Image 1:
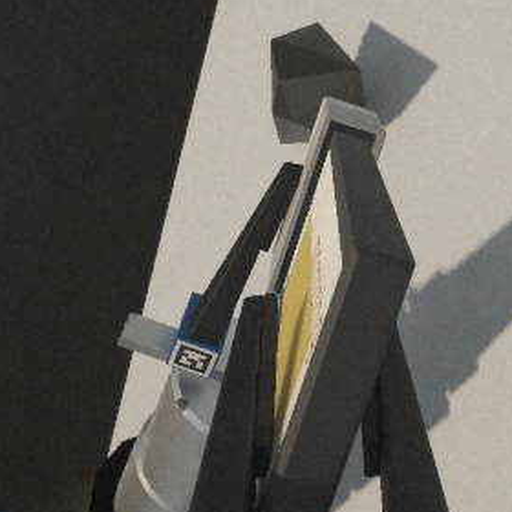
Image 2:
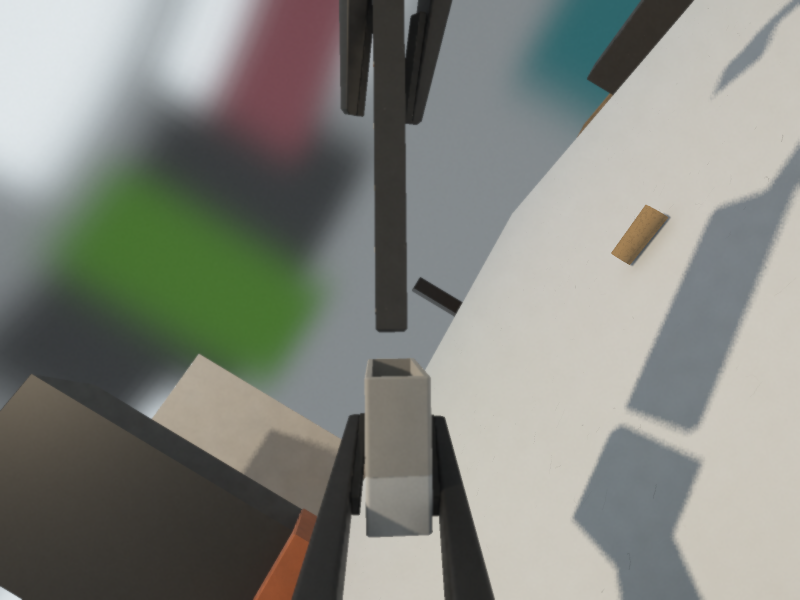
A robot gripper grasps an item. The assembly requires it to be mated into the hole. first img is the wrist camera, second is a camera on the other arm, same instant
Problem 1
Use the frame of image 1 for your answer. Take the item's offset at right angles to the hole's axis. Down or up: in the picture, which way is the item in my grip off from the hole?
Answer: up
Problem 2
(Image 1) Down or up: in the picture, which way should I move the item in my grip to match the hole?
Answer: down
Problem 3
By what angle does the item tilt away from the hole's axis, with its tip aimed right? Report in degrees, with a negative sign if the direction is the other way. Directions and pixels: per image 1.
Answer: 0
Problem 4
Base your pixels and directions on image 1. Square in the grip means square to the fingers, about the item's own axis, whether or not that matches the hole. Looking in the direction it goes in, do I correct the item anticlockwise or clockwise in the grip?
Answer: anticlockwise
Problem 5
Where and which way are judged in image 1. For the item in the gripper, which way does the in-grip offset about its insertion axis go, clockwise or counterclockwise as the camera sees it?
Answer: clockwise
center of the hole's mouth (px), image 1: (325, 214)
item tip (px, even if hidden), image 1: (323, 217)
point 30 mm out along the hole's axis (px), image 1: (327, 243)
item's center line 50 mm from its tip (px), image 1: (326, 275)
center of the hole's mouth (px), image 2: (394, 366)
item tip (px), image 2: (389, 329)
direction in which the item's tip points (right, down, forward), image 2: [0.01, 1.00, -0.03]
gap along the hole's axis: 12 mm
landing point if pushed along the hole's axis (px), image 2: (389, 365)
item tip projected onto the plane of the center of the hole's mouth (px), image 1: (323, 206)
